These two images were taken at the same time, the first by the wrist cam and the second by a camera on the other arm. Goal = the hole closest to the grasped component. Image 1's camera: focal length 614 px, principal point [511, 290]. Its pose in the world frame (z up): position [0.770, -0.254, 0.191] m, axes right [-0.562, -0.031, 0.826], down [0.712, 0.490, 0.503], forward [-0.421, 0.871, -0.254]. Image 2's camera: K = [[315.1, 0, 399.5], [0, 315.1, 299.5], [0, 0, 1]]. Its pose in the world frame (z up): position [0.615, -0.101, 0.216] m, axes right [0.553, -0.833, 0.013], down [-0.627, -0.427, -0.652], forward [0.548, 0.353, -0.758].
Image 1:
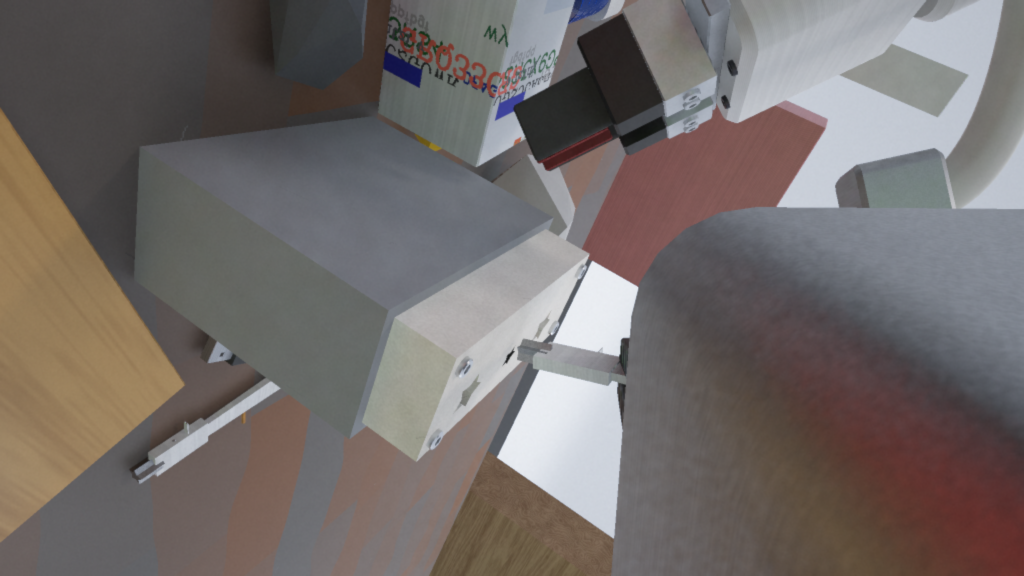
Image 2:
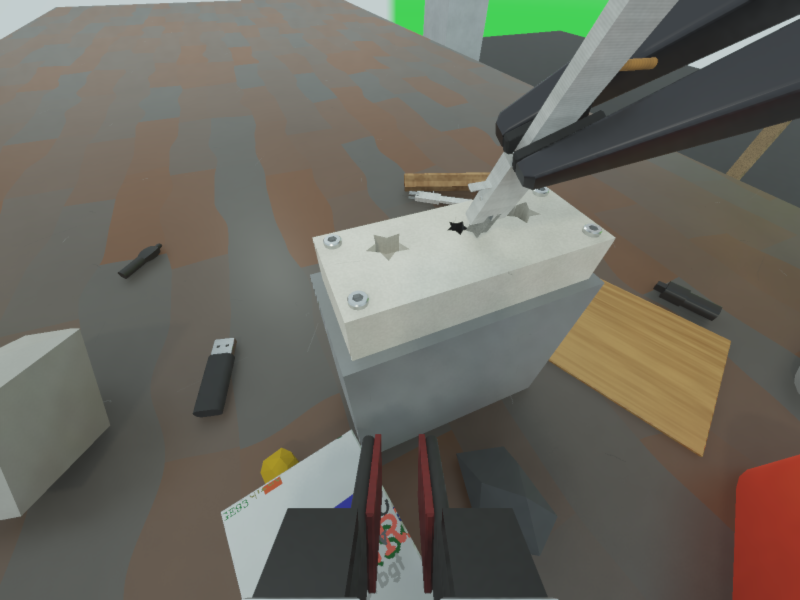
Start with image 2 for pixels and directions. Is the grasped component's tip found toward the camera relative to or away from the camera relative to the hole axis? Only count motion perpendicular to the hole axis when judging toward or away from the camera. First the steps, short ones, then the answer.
Image 2: tip at [475, 228], hole at [457, 227]
Image 1: tip at [521, 350], hole at [509, 356]
Let g be the gap along the axis, d the offset away from image 2's camera, and s the offset to the right in image 2
s ≈ 5.8 mm
In image 2 it looks 0.5 mm out along the axis: 0.81 g + 0.58 d - 0.02 s = 0.5
In image 1 it looks -3.8 mm across the axis (down is positive): 1.0 d - 0.03 s = -3.8
Solving: g = 3.4 mm, d = -3.6 mm
Final answer: toward
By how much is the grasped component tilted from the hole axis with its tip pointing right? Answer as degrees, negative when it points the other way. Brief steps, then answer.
Tip at [475, 228]
50 mm back along its center line: [587, 77]
If it were straight, that would be at [522, 28]
The difference has a component of 67.9 px right
At about 5.42 px/mm, that's 67.9 / 5.42 = 12.5 mm
Its rear end leans asin(12.5 / 50) = 14° that way, so its tip points left
Final answer: -14
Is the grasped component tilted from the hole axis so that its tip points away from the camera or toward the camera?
away
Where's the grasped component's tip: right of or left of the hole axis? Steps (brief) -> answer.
Tip at [475, 228], hole at [457, 227]
Gap along the axis ≈ 3.3 mm
Pushed straight in, it lands at [473, 236]
Its miss has a component of 17.4 px right
Scale that way ≈ 2.99 px/mm
Offset = 17.4 / 2.99 = 5.8 mm
Final answer: right
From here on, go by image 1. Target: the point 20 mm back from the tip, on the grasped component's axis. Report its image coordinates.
[579, 363]
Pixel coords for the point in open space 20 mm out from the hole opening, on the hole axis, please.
[561, 389]
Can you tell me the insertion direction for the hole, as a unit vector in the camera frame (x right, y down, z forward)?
[-0.83, -0.50, 0.25]
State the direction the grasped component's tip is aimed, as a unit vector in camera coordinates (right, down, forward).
[-0.88, -0.16, 0.44]
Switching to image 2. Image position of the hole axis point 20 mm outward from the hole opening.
[468, 171]
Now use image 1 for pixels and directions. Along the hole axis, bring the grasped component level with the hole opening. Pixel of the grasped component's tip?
[512, 344]
